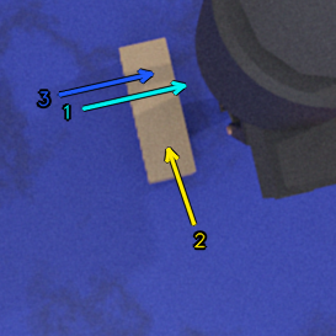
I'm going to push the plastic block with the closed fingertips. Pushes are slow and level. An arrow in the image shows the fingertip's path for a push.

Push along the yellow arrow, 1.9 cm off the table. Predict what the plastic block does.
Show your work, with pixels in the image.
The push goes from [193, 223] to [168, 149].
In the image, it goes mostly up.
The center of mass is at [156, 113].
The push's line passes through the center of mass.
Pushing up, through the center of mass, slides it with almost no turn.
Answer: It slides along with almost no turn.
